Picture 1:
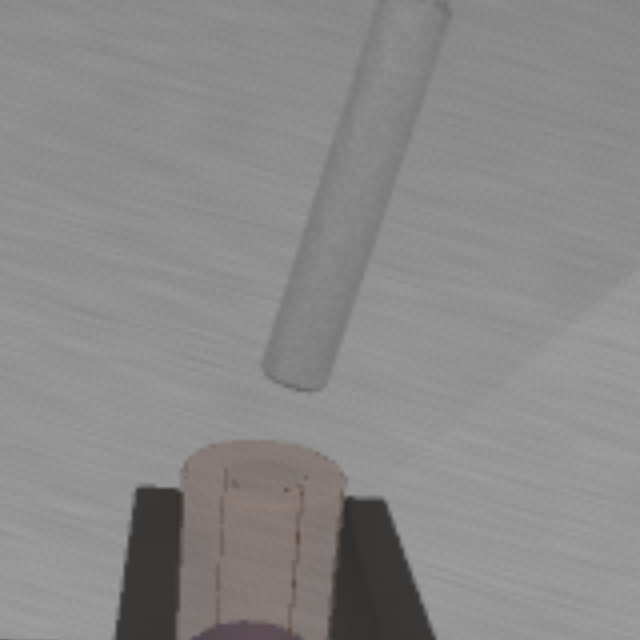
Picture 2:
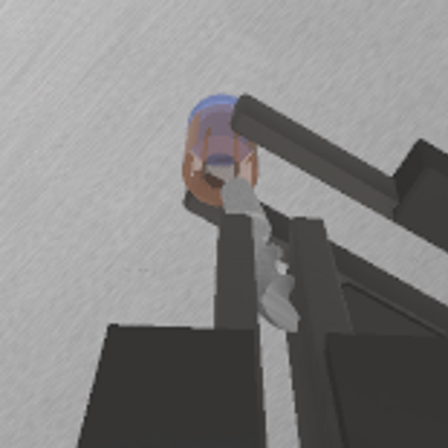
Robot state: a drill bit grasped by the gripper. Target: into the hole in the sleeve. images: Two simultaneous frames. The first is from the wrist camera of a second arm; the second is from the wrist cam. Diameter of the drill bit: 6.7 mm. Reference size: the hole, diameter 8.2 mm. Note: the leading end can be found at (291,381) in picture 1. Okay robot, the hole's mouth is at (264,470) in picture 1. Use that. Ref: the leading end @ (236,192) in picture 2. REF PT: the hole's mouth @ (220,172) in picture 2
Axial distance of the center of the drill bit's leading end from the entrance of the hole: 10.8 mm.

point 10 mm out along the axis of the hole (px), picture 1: (271,377)
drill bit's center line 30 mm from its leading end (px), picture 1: (393,73)
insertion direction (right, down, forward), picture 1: [-0.08, 0.91, 0.41]
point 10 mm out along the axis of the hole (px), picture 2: (219,191)
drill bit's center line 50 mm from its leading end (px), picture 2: (258,250)
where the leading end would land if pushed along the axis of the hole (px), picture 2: (236,172)
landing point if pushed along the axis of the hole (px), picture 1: (283,483)
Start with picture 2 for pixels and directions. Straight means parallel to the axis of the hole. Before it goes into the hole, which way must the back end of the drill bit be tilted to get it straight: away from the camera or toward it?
The back end must be tilted 13.5° away from the camera.
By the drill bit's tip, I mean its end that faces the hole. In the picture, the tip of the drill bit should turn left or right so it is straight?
right
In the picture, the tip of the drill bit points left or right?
left
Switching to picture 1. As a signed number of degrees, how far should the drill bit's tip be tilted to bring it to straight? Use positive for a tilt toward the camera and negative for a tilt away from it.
-4.5°
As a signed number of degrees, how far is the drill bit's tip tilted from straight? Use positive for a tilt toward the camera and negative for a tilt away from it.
+4.5°
